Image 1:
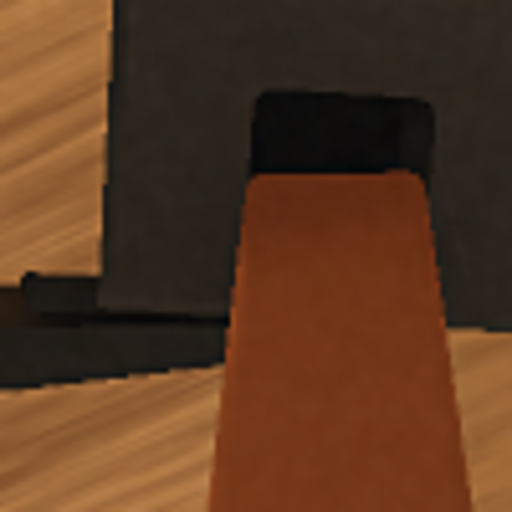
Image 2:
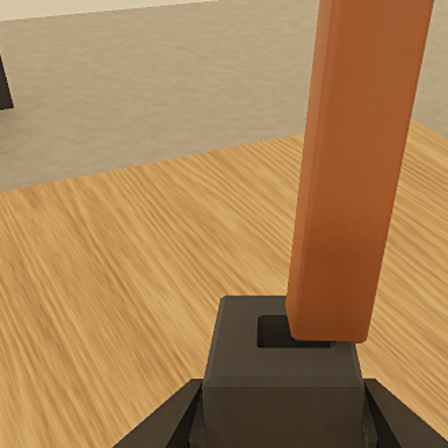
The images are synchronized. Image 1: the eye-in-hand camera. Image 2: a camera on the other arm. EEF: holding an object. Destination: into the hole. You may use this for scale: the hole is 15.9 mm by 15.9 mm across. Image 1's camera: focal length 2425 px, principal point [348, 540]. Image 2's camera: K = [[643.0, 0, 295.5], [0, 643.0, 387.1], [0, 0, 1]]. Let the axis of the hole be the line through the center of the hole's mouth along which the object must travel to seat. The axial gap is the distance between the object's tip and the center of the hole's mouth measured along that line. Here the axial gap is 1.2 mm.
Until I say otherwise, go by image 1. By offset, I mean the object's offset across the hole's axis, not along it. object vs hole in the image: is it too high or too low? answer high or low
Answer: low
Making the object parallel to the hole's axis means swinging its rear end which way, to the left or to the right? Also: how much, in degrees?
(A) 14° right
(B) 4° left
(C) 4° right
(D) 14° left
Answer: C
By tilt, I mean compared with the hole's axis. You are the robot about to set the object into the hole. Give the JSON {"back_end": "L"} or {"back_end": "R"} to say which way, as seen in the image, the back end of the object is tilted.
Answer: {"back_end": "L"}
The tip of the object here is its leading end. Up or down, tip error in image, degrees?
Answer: Up 5°
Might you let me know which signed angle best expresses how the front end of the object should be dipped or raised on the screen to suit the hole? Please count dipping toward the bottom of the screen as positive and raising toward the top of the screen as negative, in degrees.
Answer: +5°
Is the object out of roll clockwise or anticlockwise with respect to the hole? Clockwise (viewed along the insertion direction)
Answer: anticlockwise
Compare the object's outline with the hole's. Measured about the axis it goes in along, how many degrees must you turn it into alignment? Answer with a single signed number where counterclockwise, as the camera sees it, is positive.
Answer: -5 degrees
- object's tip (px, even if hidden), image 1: [336, 257]
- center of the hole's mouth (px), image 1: [339, 185]
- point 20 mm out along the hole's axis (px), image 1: [358, 223]
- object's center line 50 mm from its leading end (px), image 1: [339, 458]
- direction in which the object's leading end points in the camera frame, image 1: [-0.01, -0.38, 0.92]
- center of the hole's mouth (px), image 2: [294, 330]
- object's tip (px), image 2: [324, 325]
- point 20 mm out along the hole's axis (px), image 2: [295, 237]
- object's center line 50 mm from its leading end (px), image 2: [365, 59]
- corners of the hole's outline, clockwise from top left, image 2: [257, 314], [330, 314], [335, 348], [255, 348]
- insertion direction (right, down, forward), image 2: [-0.01, 0.86, 0.51]
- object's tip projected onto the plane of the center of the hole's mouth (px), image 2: [324, 330]
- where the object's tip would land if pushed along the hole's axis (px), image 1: [335, 255]
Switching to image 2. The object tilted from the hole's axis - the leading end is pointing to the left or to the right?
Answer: left
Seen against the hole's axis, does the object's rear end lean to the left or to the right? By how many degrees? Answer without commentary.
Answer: right, 6°
